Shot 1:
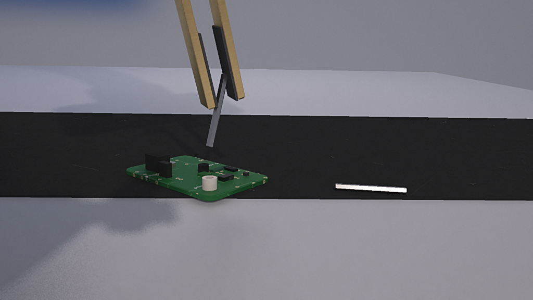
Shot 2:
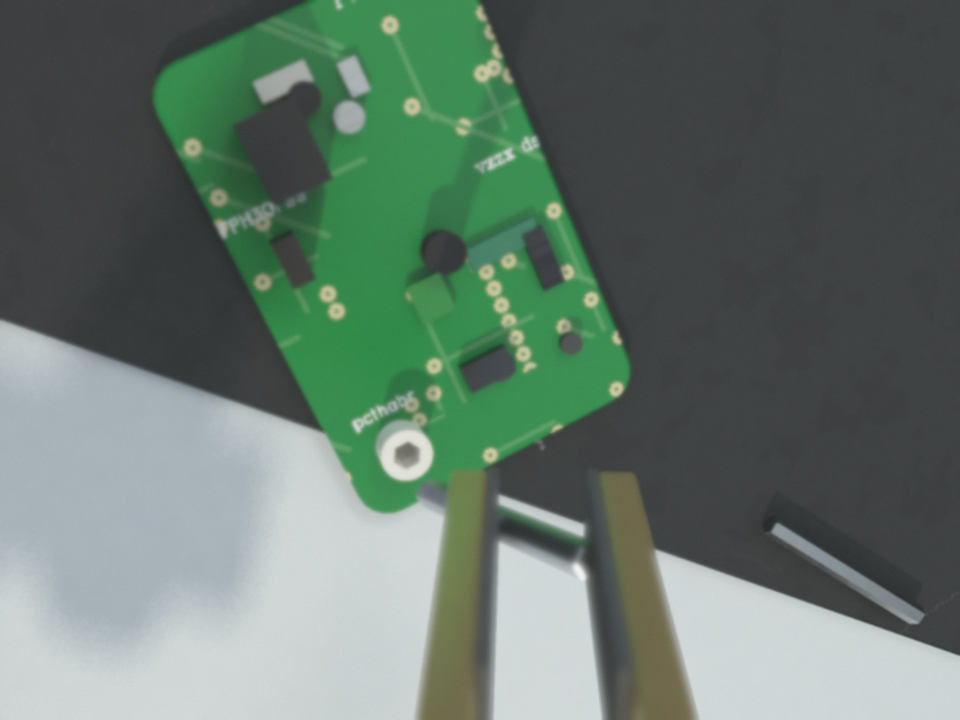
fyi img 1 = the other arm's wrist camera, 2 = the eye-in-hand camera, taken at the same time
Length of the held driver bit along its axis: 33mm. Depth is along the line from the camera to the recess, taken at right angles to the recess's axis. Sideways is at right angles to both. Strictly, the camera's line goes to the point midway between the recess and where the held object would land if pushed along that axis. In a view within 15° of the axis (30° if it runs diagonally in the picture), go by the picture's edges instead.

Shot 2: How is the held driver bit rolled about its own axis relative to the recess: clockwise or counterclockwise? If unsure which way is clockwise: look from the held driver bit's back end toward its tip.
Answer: Clockwise
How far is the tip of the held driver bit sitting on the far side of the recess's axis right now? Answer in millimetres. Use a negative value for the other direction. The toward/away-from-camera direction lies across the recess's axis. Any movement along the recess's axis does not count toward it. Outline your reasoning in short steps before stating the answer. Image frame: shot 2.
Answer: Shot 2: tip at (428, 492), recess at (407, 455)
Shot 1: tip at (209, 146), recess at (209, 177)
Let g be the gap along the axis, d the offset away from shot 2's camera, and s the offset to the right in shot 2
s ≈ 0.0 mm
In shot 2 it looks 5.1 mm out along the axis: 0.34 g + 0.94 d = 5.1
In shot 1 it looks 14.0 mm out along the axis: 0.96 g - 0.2 d + 0.21 s = 14.0
Solving: g = 14.6 mm, d = 0.1 mm
=> 0.1
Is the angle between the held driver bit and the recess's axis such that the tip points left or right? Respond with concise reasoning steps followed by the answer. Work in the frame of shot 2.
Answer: Tip at (428, 492)
30 mm back along its center line: (570, 552)
If it were straight, that would be at (490, 600)
The difference has a component of 94.1 px right
At about 10.86 px/mm, that's 94.1 / 10.86 = 8.7 mm
Its back end leans asin(8.7 / 30) = 17° that way, so its tip points left
=> Left
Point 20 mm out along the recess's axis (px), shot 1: (209, 134)
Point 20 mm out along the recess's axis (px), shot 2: (436, 506)
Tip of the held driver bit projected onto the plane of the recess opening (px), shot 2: (407, 456)
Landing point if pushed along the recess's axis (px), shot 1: (209, 177)
